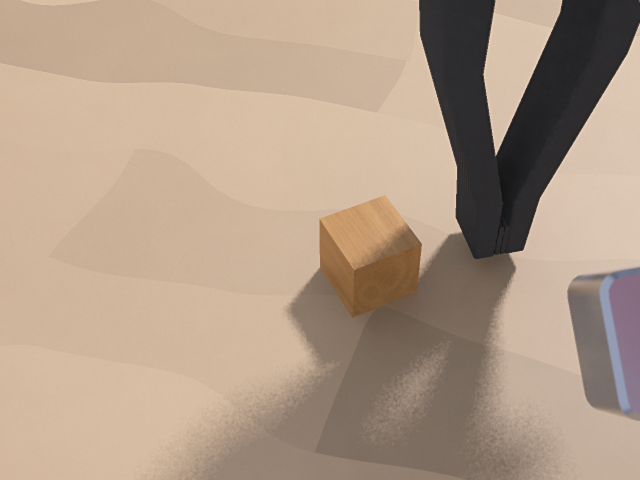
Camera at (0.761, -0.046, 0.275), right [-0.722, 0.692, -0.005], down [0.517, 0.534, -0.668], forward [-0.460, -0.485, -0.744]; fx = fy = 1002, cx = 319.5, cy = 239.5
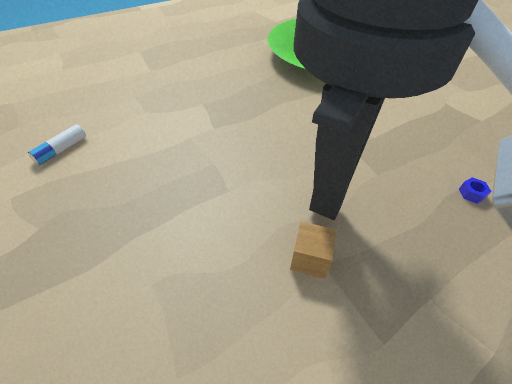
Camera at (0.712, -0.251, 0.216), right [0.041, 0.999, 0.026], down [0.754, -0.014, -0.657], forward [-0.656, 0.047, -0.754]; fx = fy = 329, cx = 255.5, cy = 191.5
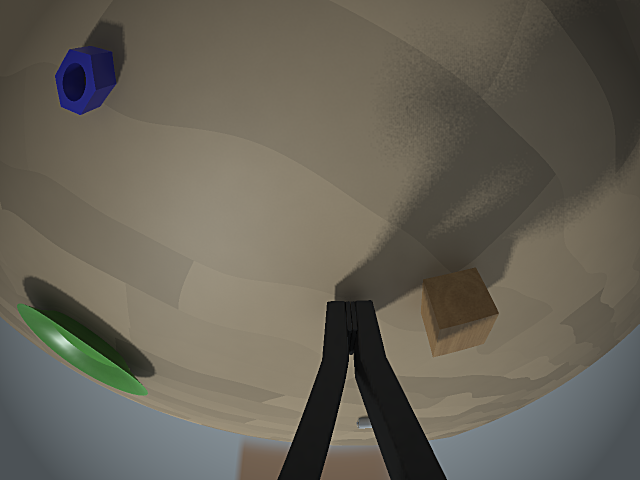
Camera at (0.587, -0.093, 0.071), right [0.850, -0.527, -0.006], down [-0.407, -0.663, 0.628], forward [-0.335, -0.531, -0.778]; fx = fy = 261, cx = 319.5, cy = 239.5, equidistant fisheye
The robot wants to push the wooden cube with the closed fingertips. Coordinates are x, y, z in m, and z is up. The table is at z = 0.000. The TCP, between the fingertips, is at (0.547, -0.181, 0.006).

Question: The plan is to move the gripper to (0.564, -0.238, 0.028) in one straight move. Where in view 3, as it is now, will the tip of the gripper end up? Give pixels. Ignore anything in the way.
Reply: (424, 384)

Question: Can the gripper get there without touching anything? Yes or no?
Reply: Yes
